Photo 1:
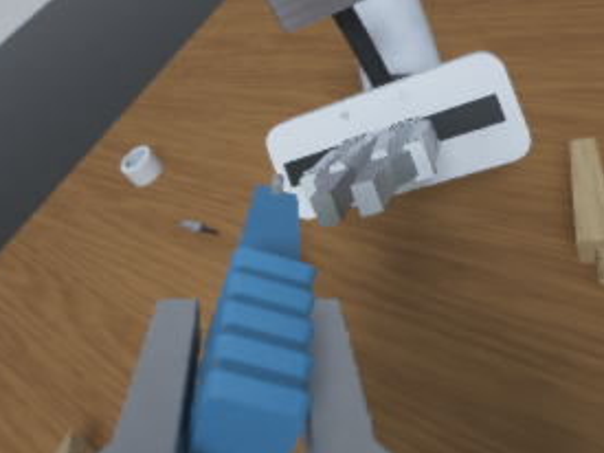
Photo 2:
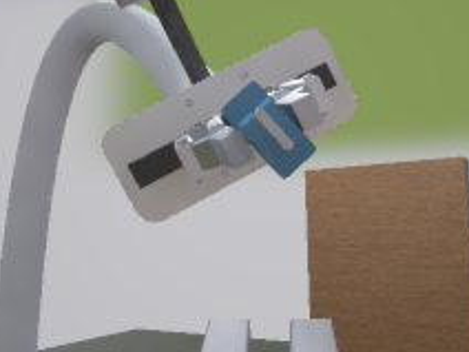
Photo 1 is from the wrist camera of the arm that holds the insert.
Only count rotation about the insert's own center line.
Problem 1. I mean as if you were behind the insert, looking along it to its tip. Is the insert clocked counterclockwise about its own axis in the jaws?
No
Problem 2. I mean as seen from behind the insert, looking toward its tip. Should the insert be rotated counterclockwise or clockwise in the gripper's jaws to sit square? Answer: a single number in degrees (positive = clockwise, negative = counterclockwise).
-15
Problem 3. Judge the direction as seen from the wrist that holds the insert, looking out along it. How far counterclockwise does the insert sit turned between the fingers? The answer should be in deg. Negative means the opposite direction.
-15
